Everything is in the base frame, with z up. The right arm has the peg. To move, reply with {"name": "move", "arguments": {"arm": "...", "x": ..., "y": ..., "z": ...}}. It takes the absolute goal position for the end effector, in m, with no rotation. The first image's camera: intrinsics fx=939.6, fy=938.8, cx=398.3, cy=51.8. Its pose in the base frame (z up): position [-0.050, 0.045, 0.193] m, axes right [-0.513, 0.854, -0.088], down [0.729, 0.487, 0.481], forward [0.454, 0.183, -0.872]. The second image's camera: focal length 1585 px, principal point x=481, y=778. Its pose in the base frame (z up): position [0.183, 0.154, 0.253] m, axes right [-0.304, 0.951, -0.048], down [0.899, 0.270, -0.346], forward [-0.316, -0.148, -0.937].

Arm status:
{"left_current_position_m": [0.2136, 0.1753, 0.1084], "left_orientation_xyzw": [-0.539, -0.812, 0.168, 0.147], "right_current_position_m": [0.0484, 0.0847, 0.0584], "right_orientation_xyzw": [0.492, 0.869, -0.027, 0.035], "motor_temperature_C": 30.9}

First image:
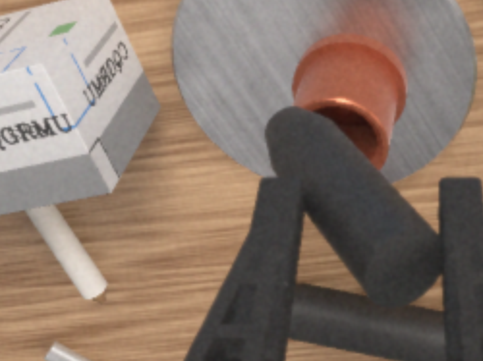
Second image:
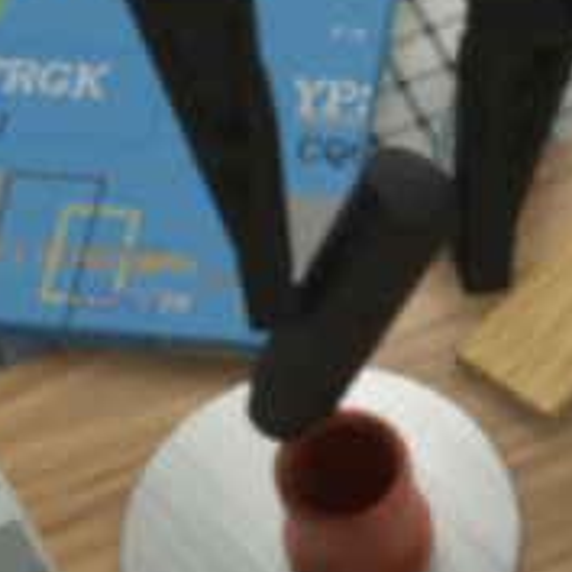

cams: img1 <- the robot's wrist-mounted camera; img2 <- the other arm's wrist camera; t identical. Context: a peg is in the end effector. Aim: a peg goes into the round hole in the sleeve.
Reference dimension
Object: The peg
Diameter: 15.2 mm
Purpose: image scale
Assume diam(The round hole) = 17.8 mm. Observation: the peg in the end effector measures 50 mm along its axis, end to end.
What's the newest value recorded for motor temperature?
30.9 C
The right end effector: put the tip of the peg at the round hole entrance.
{"name": "move", "arguments": {"arm": "right", "x": 0.0505, "y": 0.0959, "z": 0.0523}}
